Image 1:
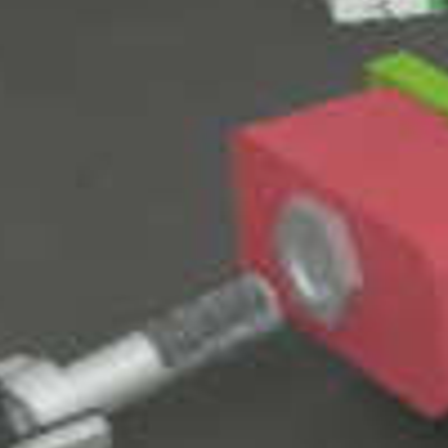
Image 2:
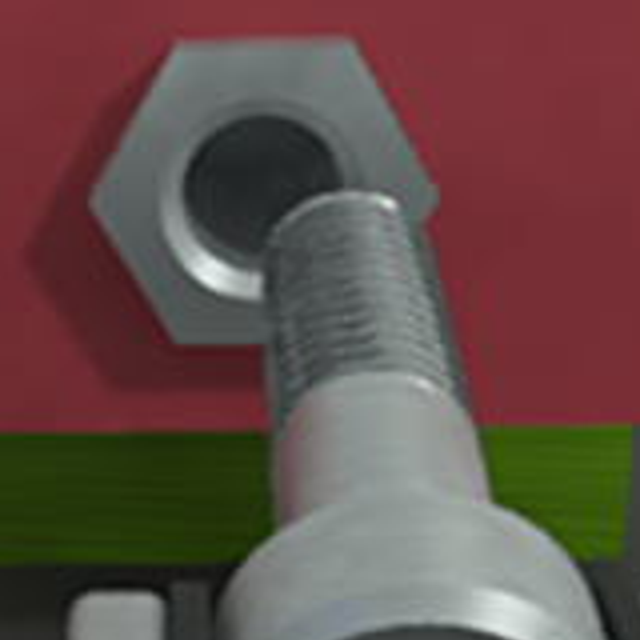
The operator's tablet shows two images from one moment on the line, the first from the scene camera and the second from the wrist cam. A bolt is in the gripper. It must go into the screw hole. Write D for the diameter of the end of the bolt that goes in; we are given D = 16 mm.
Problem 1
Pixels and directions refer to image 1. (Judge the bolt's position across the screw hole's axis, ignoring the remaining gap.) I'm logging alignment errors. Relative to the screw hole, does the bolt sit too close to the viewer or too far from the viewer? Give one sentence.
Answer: It sits too close to the viewer.
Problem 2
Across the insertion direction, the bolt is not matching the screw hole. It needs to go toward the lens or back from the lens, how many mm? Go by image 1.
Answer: Back from the lens, 4.6 mm.
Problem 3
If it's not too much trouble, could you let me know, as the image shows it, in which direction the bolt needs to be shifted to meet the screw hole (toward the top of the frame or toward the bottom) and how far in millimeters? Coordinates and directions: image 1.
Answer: Toward the top of the frame, 5.2 mm
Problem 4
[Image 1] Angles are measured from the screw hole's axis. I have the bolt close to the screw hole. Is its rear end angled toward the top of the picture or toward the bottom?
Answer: Bottom
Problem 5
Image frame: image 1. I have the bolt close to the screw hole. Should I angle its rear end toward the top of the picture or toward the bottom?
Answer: Top
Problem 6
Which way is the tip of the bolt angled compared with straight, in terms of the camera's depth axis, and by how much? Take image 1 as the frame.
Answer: Toward the camera, 5.9°
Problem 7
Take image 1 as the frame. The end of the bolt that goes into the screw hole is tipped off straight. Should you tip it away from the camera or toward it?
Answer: away
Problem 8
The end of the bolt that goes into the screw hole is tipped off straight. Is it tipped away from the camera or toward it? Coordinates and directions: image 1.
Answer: toward
